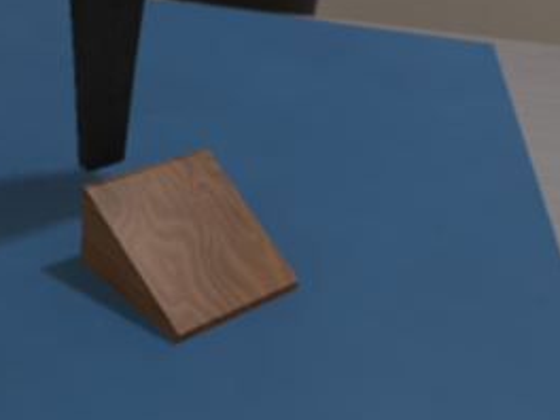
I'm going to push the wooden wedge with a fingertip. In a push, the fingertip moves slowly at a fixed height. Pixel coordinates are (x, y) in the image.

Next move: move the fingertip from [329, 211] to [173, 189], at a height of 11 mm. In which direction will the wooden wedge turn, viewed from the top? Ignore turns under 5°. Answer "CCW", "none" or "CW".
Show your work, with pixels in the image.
In the image, it goes mostly left.
The center of mass is at [177, 240]. Projected to the push's height, it's at [178, 233].
The push's line passes above the center of mass.
Pushing left, above the center of mass, turns it counterclockwise.
Answer: CCW
